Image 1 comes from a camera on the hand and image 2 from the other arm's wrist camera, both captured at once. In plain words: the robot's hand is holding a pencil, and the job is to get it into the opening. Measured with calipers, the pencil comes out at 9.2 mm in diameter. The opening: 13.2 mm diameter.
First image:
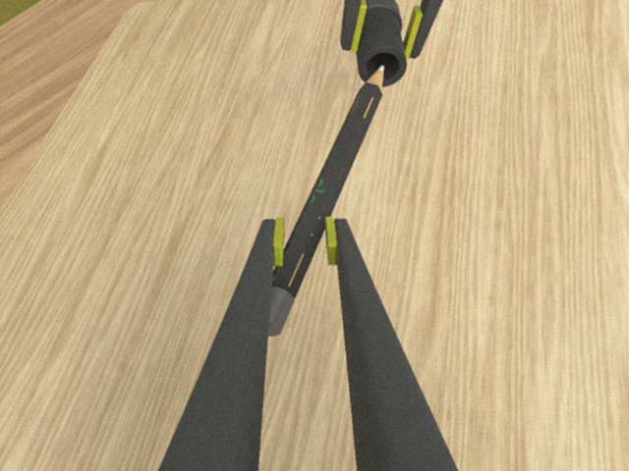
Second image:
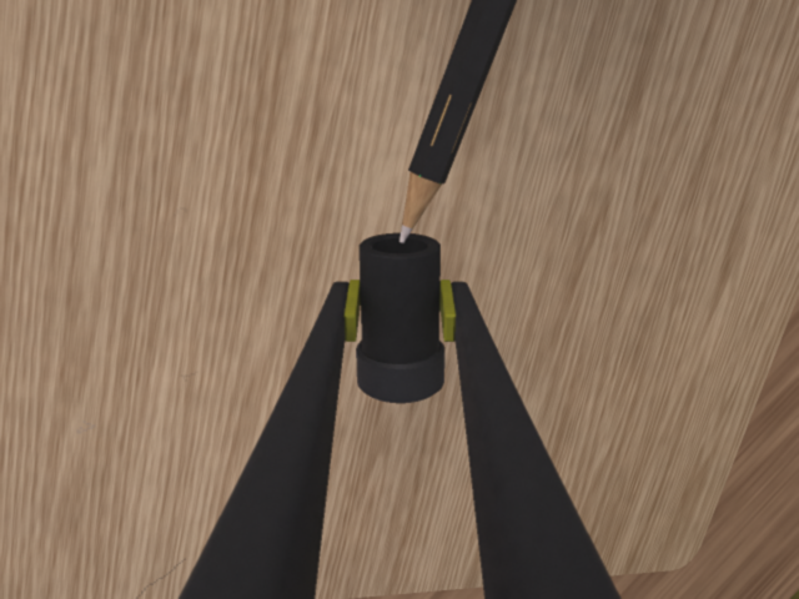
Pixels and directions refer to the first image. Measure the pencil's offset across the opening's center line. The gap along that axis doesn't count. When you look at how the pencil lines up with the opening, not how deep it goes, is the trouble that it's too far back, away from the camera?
No
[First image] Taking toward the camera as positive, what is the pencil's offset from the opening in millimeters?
1 mm
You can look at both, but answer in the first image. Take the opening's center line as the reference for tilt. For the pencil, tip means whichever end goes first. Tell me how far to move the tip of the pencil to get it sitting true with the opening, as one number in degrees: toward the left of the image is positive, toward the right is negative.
21°
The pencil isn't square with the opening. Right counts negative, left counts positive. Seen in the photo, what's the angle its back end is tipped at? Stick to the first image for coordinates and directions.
21°
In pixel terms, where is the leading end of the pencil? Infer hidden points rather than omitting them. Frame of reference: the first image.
[382, 66]
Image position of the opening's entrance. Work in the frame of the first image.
[382, 68]
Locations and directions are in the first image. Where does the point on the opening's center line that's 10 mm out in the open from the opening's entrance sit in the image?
[385, 84]
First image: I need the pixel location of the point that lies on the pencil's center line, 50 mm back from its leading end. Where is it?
[343, 153]
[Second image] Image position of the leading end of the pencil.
[401, 242]
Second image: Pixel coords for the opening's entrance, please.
[399, 244]
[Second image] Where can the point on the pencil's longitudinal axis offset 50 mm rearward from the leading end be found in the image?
[484, 27]
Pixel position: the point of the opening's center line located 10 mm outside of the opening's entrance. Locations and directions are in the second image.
[399, 202]
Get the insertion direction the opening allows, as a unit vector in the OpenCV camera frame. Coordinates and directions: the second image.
[0.01, 0.93, 0.38]
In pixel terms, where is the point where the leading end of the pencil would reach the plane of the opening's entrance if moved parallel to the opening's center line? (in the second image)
[401, 245]
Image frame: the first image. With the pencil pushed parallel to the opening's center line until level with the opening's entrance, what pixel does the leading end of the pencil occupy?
[382, 65]
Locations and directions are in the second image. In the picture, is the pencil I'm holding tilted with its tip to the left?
Yes
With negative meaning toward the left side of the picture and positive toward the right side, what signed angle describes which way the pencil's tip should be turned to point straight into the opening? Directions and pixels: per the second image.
+21°
